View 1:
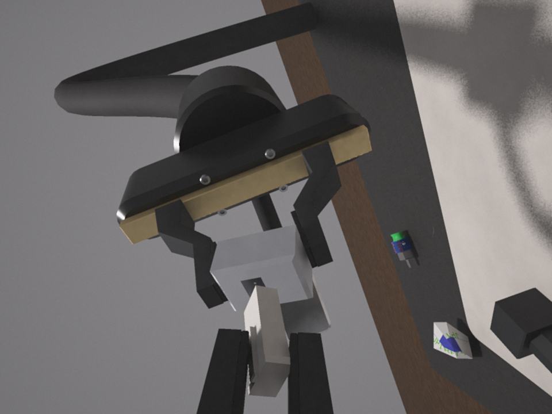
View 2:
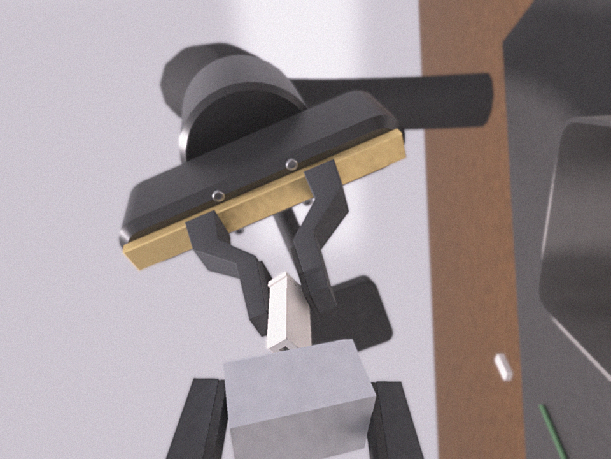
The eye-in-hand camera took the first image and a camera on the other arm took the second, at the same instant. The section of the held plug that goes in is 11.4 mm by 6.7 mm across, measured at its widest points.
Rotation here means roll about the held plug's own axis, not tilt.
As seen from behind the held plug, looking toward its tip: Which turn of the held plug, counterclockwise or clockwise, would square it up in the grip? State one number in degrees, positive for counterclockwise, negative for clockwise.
18
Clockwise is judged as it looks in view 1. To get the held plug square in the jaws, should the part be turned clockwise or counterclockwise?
counterclockwise
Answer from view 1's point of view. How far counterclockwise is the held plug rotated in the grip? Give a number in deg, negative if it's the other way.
-18
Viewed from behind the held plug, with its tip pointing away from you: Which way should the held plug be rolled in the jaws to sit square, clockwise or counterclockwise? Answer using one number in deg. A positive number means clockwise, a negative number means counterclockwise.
-18
